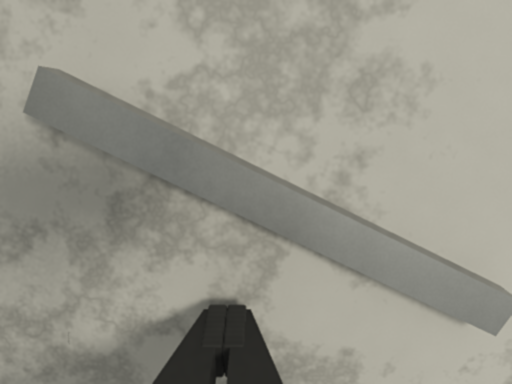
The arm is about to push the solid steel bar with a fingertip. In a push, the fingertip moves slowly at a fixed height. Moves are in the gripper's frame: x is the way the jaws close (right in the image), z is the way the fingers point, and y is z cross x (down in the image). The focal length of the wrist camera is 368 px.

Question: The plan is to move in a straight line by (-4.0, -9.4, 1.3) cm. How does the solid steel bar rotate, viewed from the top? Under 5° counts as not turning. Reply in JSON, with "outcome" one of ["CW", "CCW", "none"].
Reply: {"outcome": "CW"}

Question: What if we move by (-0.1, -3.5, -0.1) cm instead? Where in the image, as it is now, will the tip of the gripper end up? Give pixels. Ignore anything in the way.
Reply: (220, 241)
